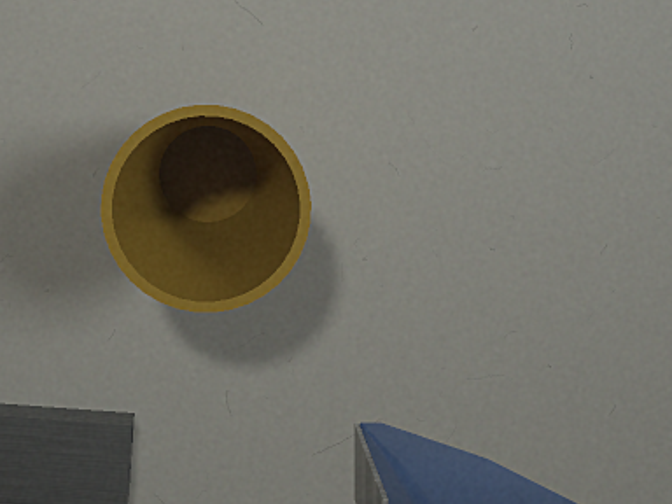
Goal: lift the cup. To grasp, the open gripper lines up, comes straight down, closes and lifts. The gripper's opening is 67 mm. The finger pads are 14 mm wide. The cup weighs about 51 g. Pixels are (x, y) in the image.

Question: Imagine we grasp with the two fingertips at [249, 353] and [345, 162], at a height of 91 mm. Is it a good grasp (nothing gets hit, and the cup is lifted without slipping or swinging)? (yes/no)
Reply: no
